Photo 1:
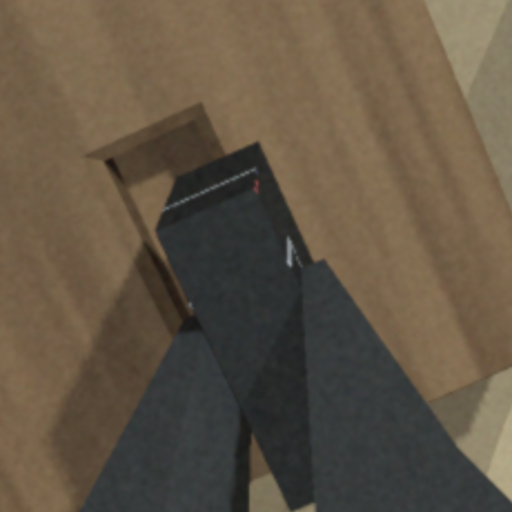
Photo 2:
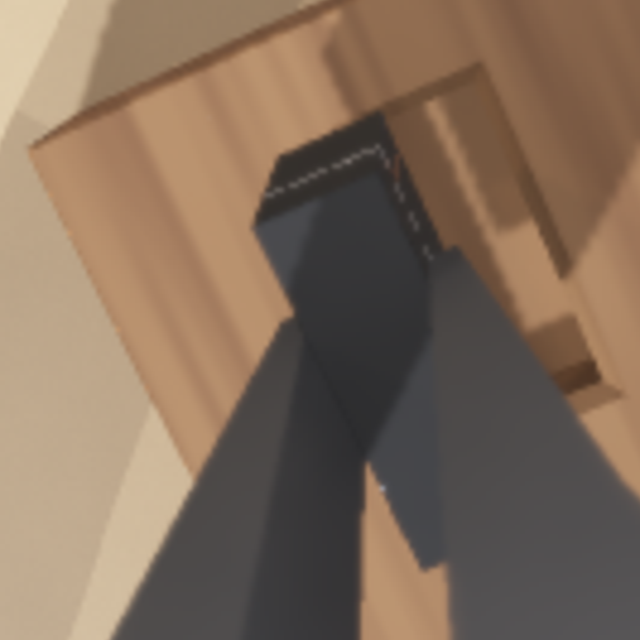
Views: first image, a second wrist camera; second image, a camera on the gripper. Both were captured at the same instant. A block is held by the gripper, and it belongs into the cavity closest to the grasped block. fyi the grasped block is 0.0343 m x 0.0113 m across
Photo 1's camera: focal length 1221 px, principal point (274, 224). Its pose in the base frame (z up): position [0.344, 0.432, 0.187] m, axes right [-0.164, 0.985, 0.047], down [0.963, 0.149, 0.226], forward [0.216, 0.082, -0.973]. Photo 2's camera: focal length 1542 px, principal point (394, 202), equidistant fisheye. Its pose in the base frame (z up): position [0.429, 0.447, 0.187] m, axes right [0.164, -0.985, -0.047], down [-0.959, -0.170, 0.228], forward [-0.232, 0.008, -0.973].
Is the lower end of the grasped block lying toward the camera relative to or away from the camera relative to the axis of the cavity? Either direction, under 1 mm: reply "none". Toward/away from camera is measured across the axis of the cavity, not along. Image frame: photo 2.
none

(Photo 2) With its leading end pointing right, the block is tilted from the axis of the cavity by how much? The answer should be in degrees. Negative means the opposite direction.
-3
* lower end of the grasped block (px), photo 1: (273, 279)
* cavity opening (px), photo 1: (206, 264)
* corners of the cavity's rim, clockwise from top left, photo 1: (102, 163), (193, 122), (305, 360), (218, 399)
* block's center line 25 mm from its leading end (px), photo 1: (273, 342)
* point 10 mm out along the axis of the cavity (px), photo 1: (205, 284)
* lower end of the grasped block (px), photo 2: (399, 284)
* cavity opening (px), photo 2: (484, 263)
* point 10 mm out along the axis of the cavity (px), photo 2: (484, 290)
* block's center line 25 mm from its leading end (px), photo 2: (400, 364)
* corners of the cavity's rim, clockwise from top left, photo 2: (357, 135), (472, 85), (604, 386), (493, 431)
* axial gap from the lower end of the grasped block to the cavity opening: 8.0 mm
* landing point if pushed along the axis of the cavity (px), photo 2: (402, 263)
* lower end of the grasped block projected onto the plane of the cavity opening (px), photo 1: (270, 263)

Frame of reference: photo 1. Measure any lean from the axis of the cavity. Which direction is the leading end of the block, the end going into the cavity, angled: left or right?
right

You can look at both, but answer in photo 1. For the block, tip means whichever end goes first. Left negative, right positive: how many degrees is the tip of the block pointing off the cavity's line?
3°
